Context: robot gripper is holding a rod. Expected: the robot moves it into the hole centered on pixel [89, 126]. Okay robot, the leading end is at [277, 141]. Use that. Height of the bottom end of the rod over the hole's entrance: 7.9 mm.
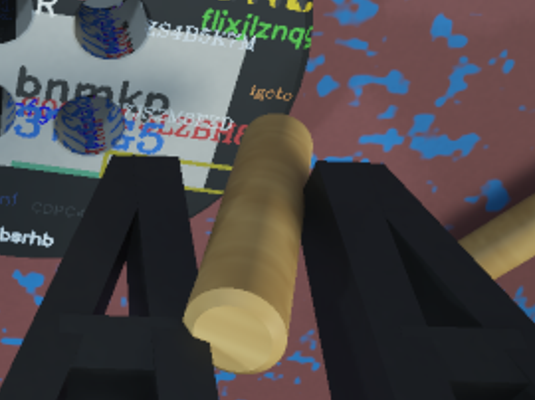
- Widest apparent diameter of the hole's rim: 71 px
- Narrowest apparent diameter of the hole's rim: 60 px
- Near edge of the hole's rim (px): [79, 97]
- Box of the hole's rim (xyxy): [54, 95, 125, 156]

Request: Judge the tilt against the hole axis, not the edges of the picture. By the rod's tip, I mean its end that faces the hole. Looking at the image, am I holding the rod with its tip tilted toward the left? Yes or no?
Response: No

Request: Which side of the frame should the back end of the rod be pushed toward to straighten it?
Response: Right

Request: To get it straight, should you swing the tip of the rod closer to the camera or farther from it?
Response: closer
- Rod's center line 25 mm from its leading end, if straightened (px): [386, 363]
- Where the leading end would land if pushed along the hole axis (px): [255, 97]

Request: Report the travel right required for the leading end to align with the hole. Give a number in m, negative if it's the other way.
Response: -0.0154

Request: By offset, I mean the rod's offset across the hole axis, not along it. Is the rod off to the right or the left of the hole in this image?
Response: The right
